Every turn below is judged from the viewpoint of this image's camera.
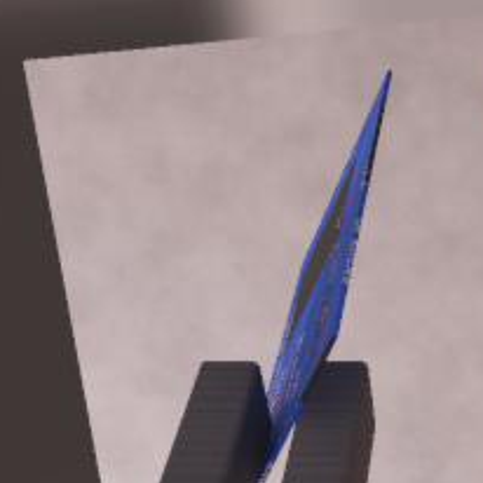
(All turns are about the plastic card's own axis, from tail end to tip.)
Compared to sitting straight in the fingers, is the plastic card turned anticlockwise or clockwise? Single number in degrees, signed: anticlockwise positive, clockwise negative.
-26
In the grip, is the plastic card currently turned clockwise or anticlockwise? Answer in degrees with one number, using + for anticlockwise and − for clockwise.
-26
